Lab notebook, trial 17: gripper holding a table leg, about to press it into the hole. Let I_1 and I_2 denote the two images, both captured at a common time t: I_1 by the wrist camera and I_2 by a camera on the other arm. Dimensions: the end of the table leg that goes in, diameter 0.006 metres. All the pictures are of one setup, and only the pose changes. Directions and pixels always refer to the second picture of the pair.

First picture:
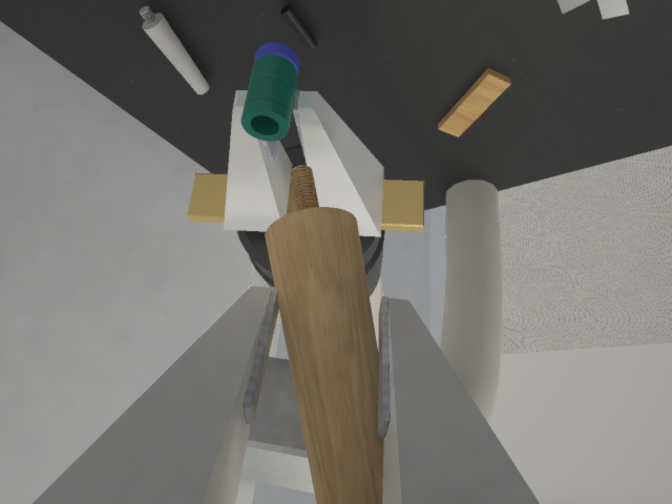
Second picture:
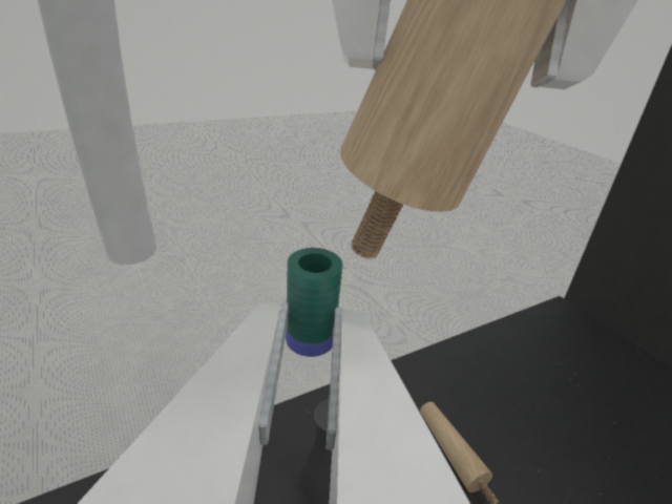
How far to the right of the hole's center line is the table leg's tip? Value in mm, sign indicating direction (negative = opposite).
+9.8
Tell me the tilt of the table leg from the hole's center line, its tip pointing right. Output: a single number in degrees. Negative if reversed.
-15
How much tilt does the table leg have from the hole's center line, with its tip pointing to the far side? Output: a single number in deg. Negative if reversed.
+2
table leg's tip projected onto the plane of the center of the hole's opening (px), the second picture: (359, 285)

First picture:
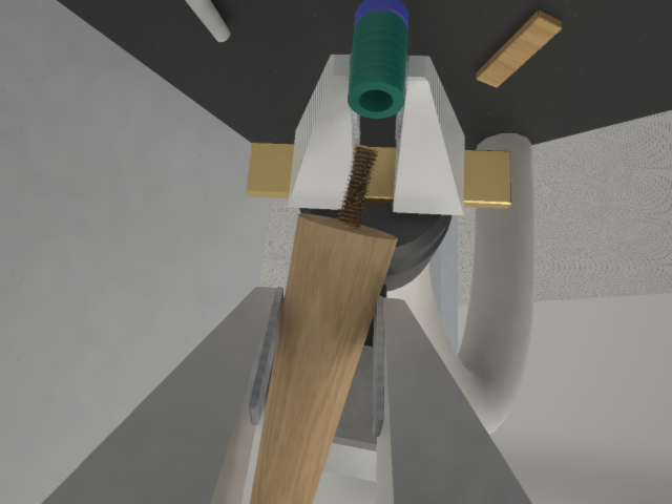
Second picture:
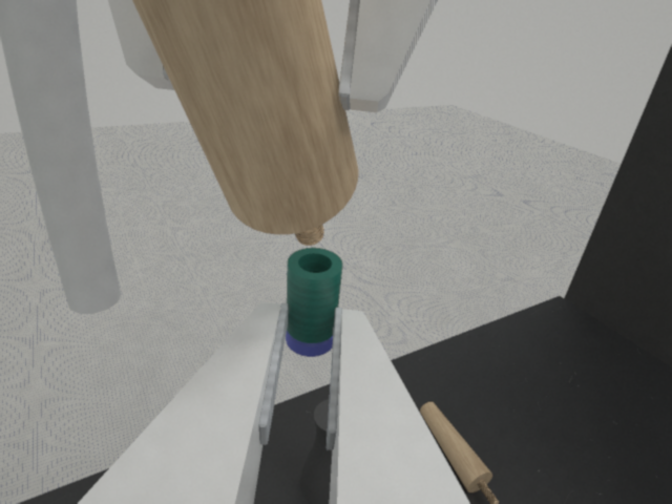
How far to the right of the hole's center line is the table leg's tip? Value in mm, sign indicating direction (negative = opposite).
-1.4
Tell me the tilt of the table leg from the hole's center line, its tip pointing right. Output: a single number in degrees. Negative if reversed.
+12
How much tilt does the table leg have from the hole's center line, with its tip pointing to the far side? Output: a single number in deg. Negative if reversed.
+26
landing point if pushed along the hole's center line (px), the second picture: (308, 271)

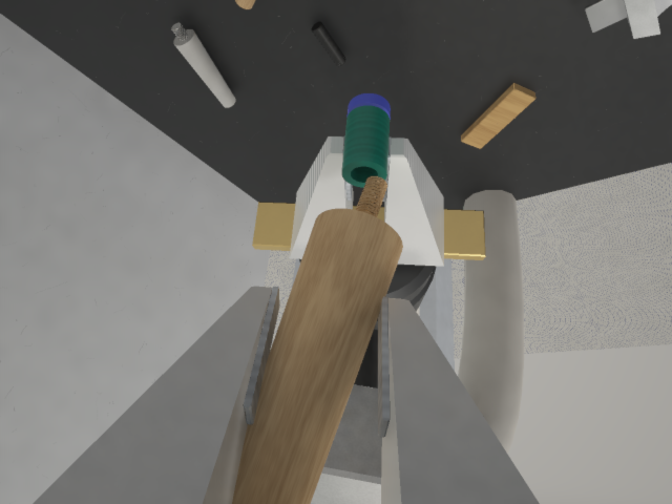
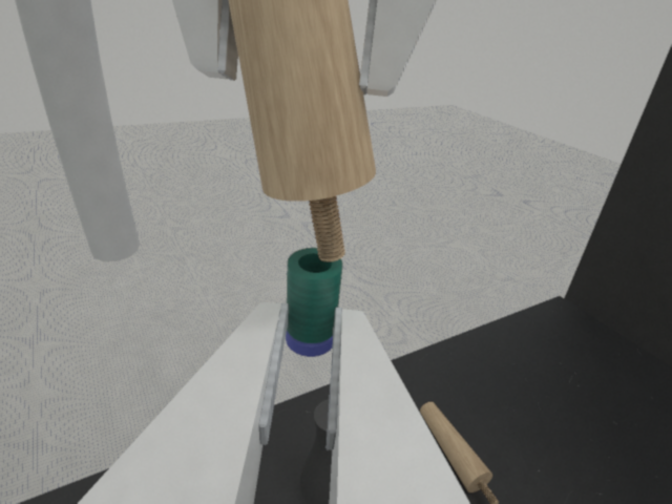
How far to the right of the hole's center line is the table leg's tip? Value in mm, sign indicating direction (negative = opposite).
+3.6
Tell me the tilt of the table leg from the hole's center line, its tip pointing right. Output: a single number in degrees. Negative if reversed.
+13
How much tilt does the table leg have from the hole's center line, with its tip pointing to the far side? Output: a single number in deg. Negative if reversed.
-5
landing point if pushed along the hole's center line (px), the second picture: (331, 264)

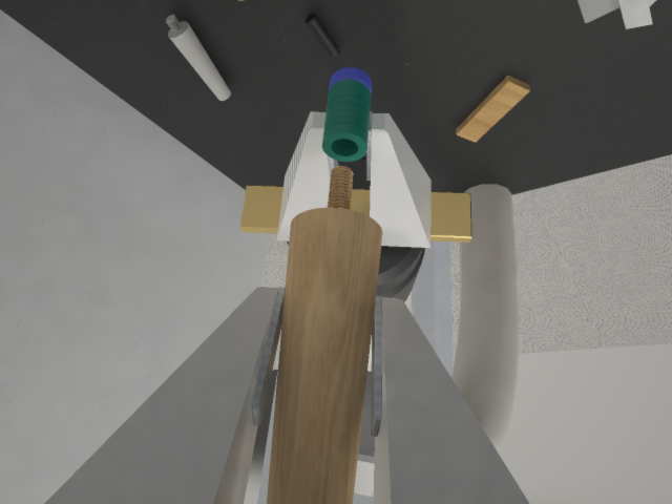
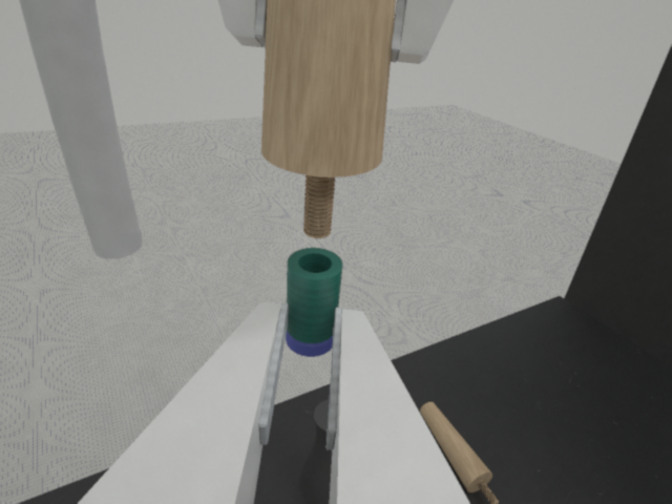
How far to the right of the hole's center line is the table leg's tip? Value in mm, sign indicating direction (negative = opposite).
0.0
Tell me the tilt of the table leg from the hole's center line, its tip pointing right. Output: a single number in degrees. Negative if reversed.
0
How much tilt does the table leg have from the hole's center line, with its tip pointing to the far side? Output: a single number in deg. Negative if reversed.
0
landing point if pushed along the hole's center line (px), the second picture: (315, 262)

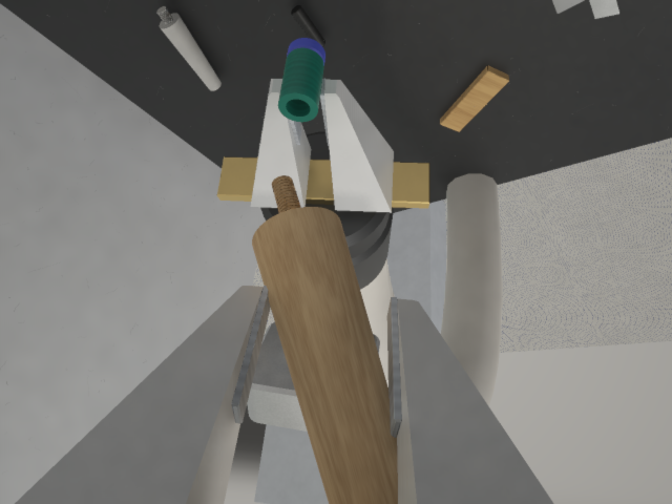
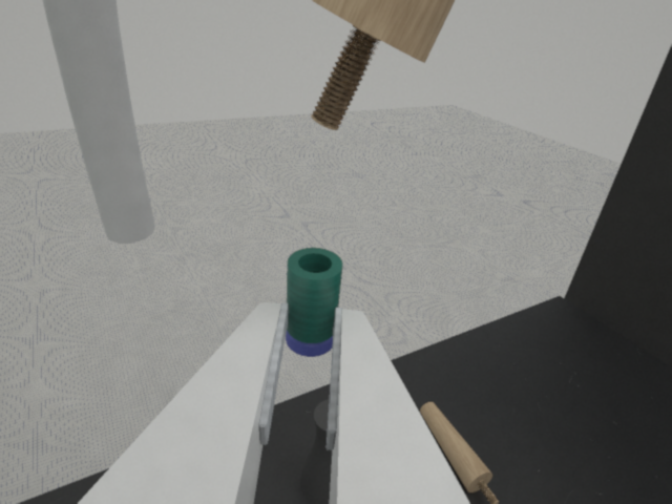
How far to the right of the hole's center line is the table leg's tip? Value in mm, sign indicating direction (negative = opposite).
+0.1
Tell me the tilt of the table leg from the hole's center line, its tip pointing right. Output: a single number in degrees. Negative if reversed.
-22
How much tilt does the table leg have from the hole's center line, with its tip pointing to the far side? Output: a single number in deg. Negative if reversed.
-3
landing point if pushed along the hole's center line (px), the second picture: (316, 252)
